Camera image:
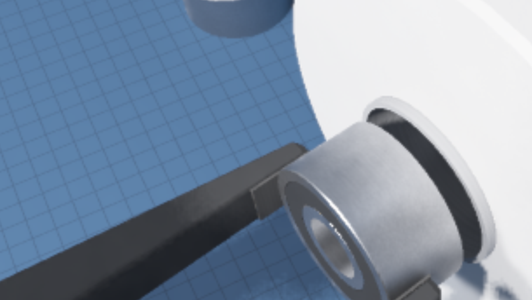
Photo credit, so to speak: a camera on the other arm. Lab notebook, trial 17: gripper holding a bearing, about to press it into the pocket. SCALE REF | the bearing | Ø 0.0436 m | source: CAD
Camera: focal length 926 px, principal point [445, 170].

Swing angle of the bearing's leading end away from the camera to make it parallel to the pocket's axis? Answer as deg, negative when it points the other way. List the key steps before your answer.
If it were straight, the bearing would be seen about 71° from end-on
It's seen about 70° from end-on
Its rear end leans 71 - 70 = 1° towards the camera, so its leading end points away from the camera
=> -1

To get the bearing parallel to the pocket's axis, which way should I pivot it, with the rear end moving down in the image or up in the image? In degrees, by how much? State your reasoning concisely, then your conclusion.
Leading end at [403, 199]
20 mm back along its center line: [337, 245]
If it were straight, that would be at [337, 246]
The difference has a component of 1.4 px up in the image
At about 4.28 px/mm, that's 1.4 / 4.28 = 0.3 mm
Its rear end leans asin(0.3 / 20) = 1° that way, so its leading end points down in the image
=> down, 1°

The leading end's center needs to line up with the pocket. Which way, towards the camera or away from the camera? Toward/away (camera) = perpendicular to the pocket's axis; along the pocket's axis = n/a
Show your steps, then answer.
Leading end at [403, 199], pocket at [422, 184]
Gap along the axis ≈ 7.5 mm
Pushed straight in, it lands at [426, 182]
Its miss has a component of 5.4 px towards the camera
Scale that way ≈ 1.42 px/mm
Offset = 5.4 / 1.42 = 3.8 mm
=> away

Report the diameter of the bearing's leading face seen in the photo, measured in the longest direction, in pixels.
180 px

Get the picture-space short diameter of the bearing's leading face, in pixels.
62 px

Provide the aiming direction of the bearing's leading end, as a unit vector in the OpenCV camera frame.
[0.75, -0.52, 0.39]

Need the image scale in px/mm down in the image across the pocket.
4.0
